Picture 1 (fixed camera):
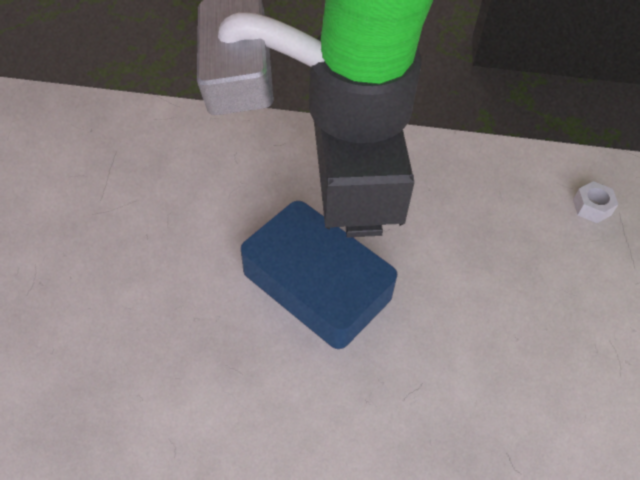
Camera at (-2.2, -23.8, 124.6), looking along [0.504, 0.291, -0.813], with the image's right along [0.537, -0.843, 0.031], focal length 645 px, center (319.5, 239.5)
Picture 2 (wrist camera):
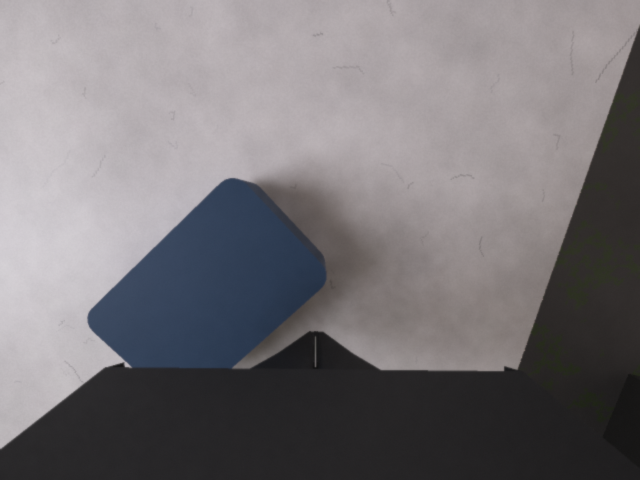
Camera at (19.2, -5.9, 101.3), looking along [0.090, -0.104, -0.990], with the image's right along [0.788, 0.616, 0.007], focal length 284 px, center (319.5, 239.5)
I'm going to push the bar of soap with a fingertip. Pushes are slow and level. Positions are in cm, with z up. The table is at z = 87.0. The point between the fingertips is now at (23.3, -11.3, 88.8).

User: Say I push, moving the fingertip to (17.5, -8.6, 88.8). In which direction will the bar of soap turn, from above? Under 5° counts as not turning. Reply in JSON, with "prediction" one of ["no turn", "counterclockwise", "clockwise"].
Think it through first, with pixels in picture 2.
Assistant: The push goes from (315, 346) to (250, 224).
In picture 2, it goes mostly up.
The center of mass is at (217, 288). Projected to the push's height, it's at (213, 292).
The push's line passes right of the center of mass.
Pushing up, right of the center of mass, turns it counterclockwise.
Answer: {"prediction": "counterclockwise"}
